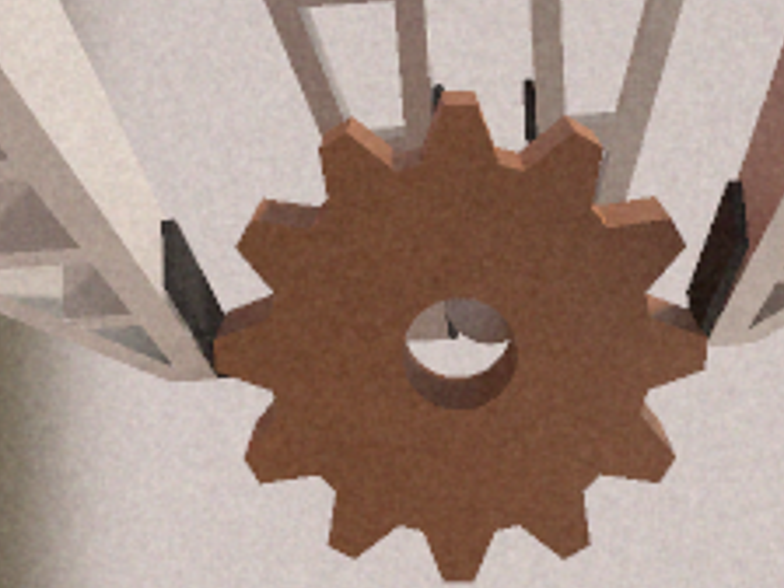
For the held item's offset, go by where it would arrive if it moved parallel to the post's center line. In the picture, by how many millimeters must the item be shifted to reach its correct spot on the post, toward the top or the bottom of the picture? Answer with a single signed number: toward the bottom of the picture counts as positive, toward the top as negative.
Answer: -2.0 mm
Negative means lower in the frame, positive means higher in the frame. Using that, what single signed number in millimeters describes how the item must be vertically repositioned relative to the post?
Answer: +2.0 mm
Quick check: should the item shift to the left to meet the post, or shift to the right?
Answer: It should shift to the right.
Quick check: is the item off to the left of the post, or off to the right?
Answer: It's off to the left.
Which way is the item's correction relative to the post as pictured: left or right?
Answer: Right
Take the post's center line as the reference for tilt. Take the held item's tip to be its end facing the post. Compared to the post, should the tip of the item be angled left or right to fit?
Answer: Right.
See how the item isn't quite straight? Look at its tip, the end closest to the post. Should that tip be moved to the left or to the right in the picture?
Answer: Right
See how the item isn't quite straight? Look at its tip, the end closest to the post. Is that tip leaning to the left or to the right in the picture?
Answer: Left
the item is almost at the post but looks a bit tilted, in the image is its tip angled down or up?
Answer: its tip is angled up.
